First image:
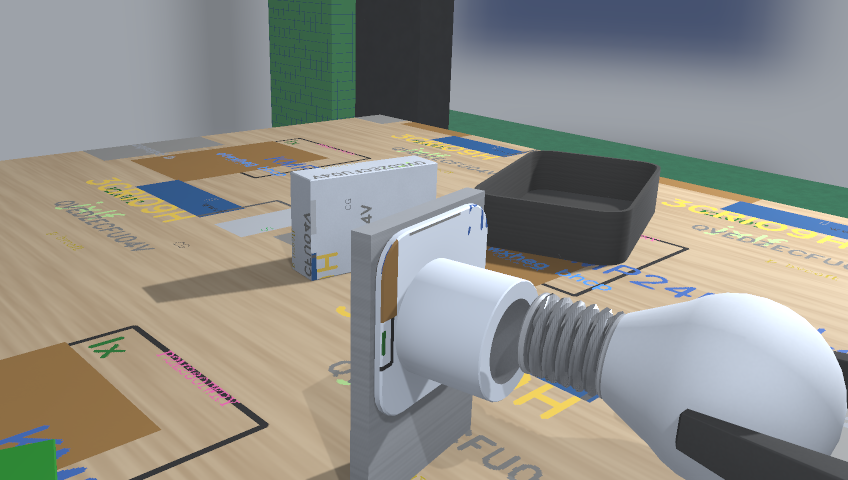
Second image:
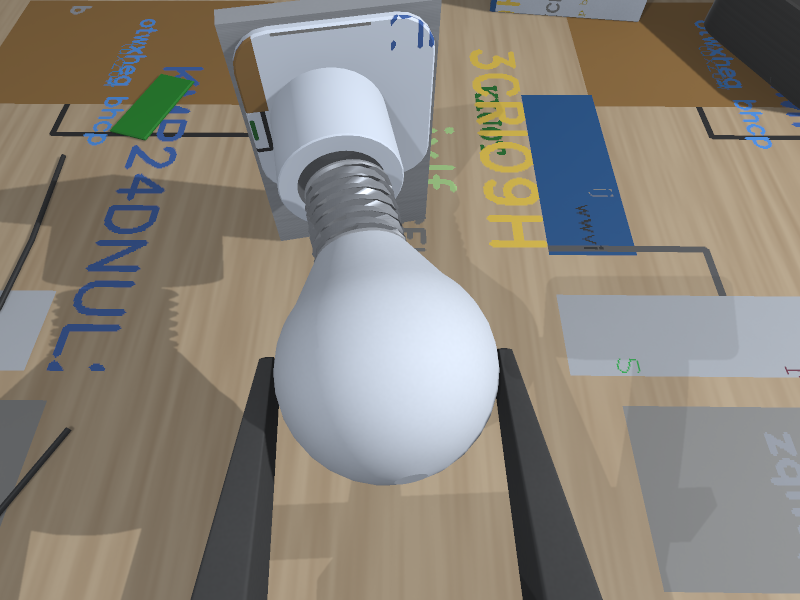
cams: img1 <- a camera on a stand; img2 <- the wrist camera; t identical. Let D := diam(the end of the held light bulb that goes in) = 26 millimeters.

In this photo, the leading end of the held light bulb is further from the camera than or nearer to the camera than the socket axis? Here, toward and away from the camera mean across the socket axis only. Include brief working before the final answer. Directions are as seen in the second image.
The second image: leading end at (347, 190), socket at (342, 185)
The first image: leading end at (535, 332), socket at (511, 341)
Let g be the gap along the axis, d the offset away from the second image's camera, and s the offset to the right in the second image
s ≈ 1.2 mm
In the second image it looks 1.7 mm out along the axis: 0.72 g + 0.7 d = 1.7
In the first image it looks -4.7 mm across the axis (down is positive): 0.85 d - 0.52 s = -4.7
Solving: g = 7.0 mm, d = -4.8 mm
Final answer: Nearer

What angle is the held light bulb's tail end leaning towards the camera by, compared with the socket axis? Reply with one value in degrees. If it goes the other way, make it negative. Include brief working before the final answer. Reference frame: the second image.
If it were straight, the held light bulb would be seen about 46° from end-on
It's seen about 47° from end-on
Its tail end leans 47 - 46 = 1° further from the camera, so its leading end points nearer to the camera
Final answer: -1

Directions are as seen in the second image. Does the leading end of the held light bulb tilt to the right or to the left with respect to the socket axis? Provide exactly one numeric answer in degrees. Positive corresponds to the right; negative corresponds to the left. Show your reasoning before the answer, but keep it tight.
Leading end at (347, 190)
50 mm back along its center line: (380, 341)
If it were straight, that would be at (377, 341)
The difference has a component of 3.2 px to the right
At about 4.14 px/mm, that's 3.2 / 4.14 = 0.8 mm
Its tail end leans asin(0.8 / 50) = 1° that way, so its leading end points to the left
Final answer: -1

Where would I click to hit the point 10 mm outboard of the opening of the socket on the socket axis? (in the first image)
(541, 350)

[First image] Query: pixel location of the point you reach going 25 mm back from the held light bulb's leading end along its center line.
(615, 356)

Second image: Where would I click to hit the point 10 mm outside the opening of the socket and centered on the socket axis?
(346, 209)

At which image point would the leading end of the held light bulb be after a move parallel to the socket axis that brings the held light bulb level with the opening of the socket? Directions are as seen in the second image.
(343, 173)

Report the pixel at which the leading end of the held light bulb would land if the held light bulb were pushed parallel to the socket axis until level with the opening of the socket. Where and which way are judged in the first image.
(514, 325)

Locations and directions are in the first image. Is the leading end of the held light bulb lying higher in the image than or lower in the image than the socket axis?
Higher

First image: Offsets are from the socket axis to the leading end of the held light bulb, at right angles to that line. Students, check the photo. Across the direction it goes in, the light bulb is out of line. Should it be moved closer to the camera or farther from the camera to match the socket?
Farther

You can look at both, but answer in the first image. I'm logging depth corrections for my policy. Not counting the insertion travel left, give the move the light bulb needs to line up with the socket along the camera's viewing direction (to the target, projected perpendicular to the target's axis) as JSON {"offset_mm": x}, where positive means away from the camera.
{"offset_mm": 1.4}
